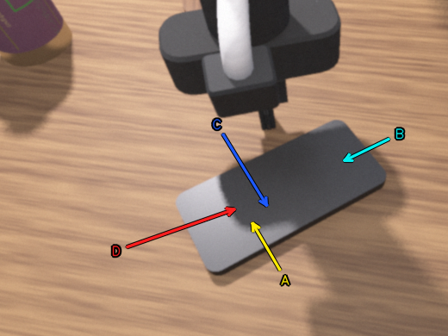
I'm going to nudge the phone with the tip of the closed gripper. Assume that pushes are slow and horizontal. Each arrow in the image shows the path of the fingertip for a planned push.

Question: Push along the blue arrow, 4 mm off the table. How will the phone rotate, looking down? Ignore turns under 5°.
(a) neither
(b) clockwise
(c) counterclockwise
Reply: c

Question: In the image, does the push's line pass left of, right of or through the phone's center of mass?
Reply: Left of it

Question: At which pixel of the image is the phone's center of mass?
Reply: (282, 190)

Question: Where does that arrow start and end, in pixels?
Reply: From (223, 134) to (266, 205)
